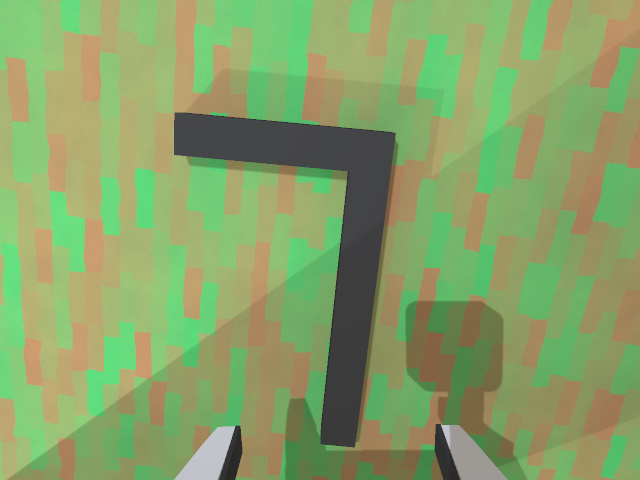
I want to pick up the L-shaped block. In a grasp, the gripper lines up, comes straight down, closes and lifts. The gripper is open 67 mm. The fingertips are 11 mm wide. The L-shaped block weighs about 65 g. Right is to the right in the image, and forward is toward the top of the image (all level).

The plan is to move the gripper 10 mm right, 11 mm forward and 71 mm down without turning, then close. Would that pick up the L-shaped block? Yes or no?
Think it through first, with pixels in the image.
Open fingertips: (287, 323) and (424, 321)
Their height above the table: 20 mm
Way in: clear.
Between the pads: nothing. They close 4 mm short of it.
Answer: No

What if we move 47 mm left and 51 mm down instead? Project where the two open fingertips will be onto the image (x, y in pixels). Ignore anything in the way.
(160, 362) and (307, 360)
